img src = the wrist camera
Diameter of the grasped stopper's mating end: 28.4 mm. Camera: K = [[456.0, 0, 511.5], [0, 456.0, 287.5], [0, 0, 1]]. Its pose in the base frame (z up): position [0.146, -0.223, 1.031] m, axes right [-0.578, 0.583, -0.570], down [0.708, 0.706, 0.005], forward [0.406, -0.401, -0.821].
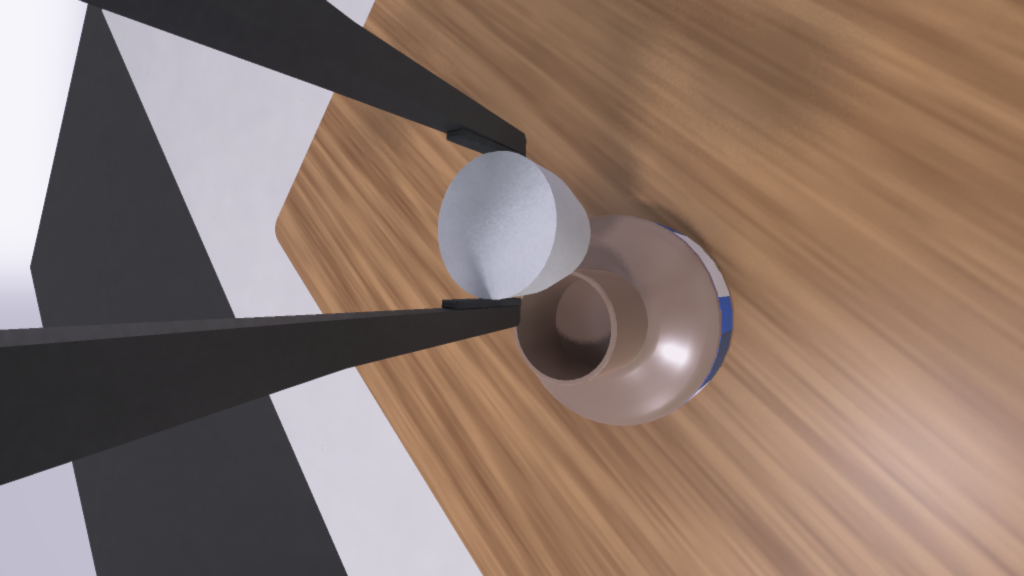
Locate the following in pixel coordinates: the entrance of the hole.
[560, 326]
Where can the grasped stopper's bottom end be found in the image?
[548, 235]
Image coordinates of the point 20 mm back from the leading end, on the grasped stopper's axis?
[500, 227]
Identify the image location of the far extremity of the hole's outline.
[516, 323]
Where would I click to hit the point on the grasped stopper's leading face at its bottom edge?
[548, 280]
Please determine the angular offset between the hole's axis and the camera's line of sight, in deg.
29.1 deg
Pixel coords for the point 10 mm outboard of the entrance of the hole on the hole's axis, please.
[541, 329]
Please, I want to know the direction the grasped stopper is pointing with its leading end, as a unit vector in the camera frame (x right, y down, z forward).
[0.57, 0.00, 0.82]
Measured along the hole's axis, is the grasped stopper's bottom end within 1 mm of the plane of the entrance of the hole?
no
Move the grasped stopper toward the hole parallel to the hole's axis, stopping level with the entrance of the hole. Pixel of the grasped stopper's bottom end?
[570, 239]
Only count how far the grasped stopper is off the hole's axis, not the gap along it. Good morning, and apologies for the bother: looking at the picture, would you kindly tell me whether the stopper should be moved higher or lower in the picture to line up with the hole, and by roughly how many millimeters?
Lower, by 23.3 mm
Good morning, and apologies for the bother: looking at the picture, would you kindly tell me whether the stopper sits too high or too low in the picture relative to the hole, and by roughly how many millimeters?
Too high, by 23.3 mm
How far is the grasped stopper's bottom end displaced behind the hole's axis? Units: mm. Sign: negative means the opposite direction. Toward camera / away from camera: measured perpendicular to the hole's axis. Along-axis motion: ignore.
-2.9
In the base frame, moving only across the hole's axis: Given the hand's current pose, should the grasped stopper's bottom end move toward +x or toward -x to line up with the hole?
+x
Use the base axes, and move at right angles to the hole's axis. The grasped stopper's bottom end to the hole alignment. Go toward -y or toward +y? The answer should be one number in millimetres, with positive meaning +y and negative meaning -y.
14.2
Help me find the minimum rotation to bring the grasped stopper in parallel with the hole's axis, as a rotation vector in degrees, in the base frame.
[0, 0, 0]
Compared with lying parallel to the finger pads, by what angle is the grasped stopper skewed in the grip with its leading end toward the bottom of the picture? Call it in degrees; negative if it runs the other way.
0.0
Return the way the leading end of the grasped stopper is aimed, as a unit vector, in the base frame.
[0.00, 0.00, -1.00]
